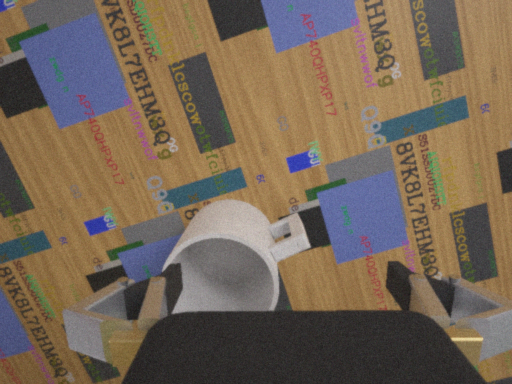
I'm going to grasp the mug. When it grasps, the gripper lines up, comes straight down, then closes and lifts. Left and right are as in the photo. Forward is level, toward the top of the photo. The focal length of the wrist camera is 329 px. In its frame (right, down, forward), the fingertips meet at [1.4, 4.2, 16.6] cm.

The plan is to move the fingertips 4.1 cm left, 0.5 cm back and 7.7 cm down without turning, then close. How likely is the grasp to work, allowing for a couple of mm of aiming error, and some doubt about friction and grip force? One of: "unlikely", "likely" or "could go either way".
unlikely

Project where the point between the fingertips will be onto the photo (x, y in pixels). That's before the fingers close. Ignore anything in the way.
[221, 229]
